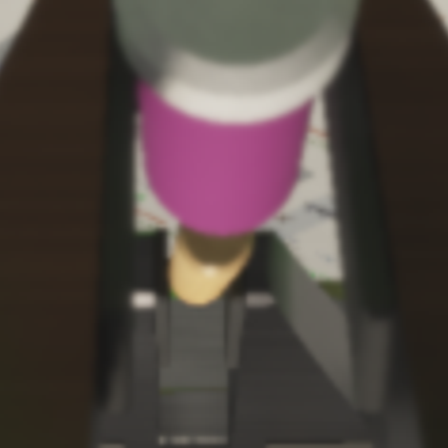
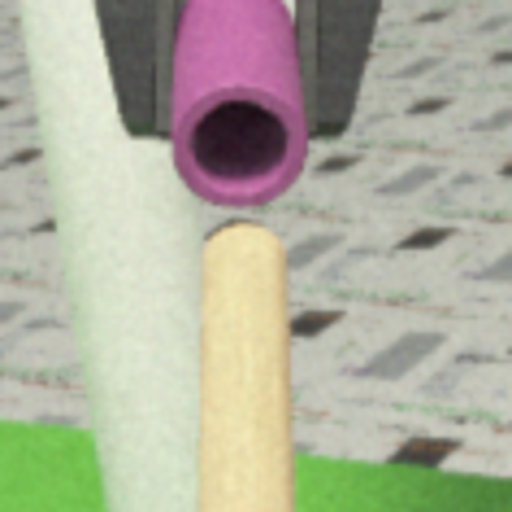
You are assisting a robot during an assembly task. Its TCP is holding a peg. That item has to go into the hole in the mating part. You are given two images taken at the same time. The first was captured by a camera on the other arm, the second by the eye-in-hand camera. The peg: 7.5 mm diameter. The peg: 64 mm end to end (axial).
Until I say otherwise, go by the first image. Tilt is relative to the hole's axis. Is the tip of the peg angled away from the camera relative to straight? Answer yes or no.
no
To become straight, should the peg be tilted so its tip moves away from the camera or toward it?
It should be tilted so its tip moves away from the camera.
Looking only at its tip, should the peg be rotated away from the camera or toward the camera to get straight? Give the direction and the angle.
Away from the camera, 11°
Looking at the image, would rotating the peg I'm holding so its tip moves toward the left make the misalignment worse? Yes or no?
No
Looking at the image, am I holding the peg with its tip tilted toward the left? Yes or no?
No
